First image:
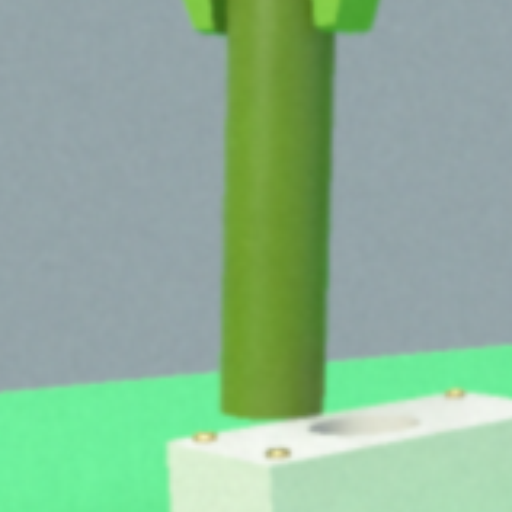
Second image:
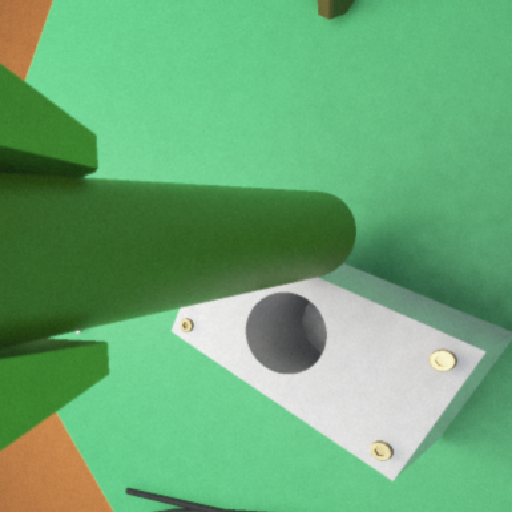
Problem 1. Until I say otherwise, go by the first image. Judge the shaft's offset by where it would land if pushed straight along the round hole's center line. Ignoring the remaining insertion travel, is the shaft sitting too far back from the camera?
Yes.
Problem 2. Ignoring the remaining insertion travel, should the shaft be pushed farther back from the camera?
No.
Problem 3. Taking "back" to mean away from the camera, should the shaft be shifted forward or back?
forward
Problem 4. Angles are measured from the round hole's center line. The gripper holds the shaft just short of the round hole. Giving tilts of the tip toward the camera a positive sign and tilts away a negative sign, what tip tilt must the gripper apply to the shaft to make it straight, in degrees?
+2°
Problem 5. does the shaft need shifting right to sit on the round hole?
yes
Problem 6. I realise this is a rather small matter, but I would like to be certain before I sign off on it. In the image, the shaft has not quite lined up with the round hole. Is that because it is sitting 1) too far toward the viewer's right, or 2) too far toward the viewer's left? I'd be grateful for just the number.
2
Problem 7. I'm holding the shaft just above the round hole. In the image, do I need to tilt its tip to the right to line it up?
Yes
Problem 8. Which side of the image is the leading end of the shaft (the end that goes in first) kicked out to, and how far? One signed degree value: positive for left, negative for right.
4°
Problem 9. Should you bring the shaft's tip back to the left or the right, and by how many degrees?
The right, 4°
